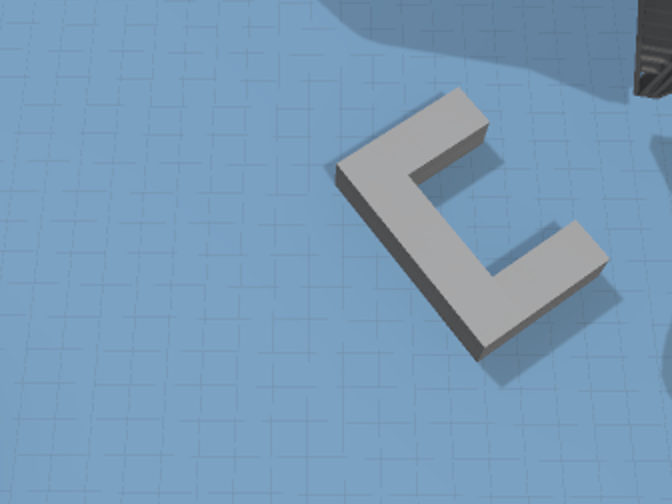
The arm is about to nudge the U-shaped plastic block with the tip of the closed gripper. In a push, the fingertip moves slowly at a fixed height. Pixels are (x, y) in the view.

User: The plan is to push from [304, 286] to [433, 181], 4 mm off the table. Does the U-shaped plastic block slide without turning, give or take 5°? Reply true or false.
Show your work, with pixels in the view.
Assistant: In the view, it goes mostly right.
The center of mass is at [455, 228]. Projected to the push's height, it's at [453, 232].
The push's line passes above the center of mass.
Pushing right, above the center of mass, turns it clockwise.
Answer: false
